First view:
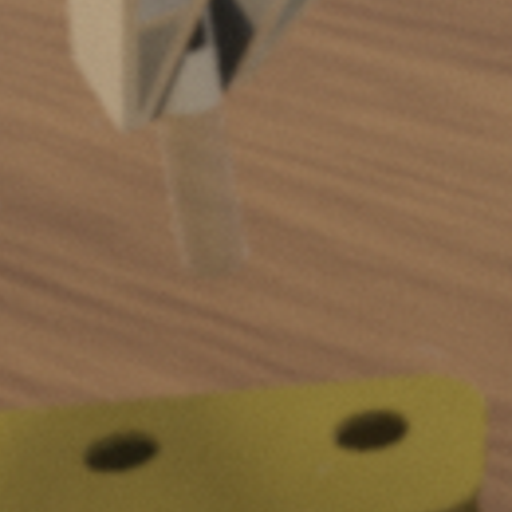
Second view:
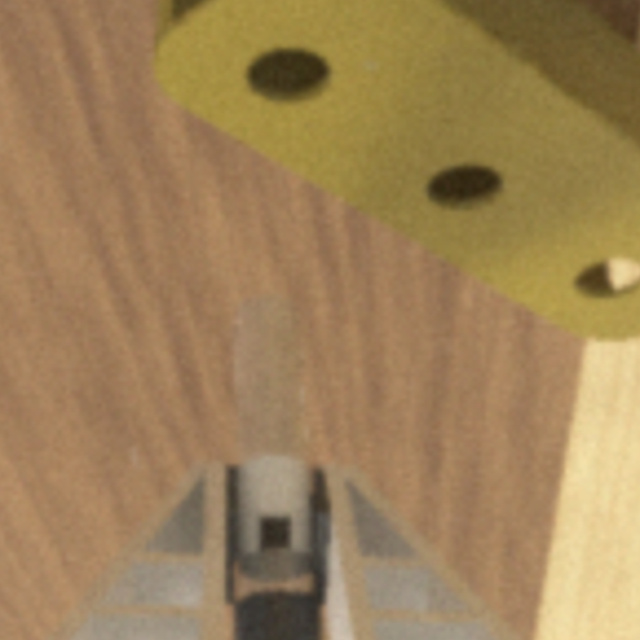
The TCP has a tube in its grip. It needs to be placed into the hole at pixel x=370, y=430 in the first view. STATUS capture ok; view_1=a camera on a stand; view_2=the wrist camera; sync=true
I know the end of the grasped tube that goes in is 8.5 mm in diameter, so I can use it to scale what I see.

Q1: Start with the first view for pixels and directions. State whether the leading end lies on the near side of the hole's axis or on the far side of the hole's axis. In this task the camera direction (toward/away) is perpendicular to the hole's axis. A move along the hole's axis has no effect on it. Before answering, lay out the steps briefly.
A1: The first view: leading end at (214, 263), hole at (370, 430)
The second view: leading end at (266, 311), hole at (289, 76)
Let g be the gap along the axis, d the offset away from the first view's camera, and s the offset to the right in the first view
s ≈ -15.6 mm
In the first view it looks 25.0 mm out along the axis: 0.85 g + 0.52 d + 0.02 s = 25.0
In the second view it looks -3.5 mm across the axis (right is positive): -0.57 d - 0.82 s = -3.5
Solving: g = 12.3 mm, d = 28.6 mm
So: far side
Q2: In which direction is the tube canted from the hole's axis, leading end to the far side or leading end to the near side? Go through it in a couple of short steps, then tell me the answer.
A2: Leading end at (214, 263)
20 mm back along its center line: (191, 129)
If it were straight, that would be at (185, 123)
The difference has a component of 5.9 px to the near side
At about 3.2 px/mm, that's 5.9 / 3.2 = 1.8 mm
Its back end leans asin(1.8 / 20) = 5° that way, so its leading end points to the far side
So: far side
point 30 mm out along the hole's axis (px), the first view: (333, 215)
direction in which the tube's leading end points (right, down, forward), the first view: [0.05, 0.76, 0.65]
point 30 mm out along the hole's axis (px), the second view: (293, 295)
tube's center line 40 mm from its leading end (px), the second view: (276, 591)
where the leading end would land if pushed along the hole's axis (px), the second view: (265, 233)
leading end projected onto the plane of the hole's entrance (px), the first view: (231, 344)
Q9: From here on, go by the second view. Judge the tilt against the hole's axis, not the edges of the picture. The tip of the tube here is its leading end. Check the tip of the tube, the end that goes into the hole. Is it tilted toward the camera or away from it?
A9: Away from it
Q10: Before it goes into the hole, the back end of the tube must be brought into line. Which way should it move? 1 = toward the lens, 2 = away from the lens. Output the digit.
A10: 2
